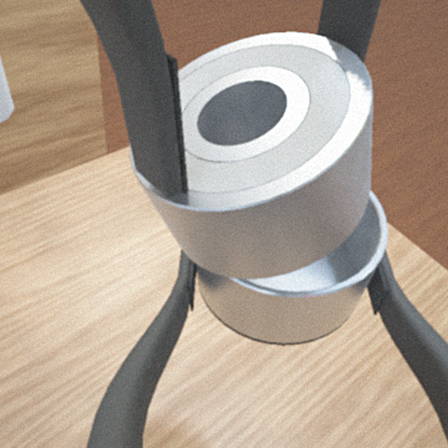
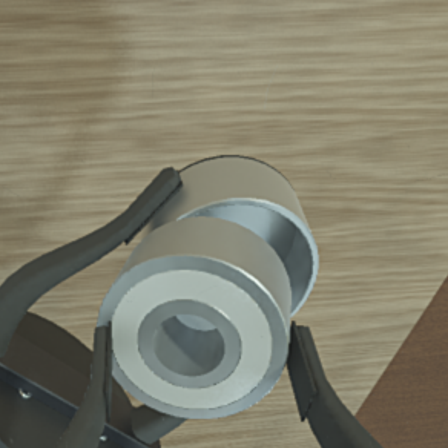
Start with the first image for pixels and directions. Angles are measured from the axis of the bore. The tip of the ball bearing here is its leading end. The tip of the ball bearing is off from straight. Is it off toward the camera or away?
away

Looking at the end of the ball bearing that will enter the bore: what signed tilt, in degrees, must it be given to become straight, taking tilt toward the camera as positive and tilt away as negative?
7°

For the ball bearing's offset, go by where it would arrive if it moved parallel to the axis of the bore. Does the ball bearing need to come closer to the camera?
No.

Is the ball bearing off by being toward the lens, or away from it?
Toward the lens, 5.5 mm.

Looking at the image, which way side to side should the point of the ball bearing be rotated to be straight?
Left

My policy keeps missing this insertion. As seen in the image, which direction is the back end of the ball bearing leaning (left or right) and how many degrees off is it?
Left, 16 degrees

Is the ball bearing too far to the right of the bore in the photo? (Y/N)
N

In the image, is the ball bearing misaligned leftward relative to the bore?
Yes
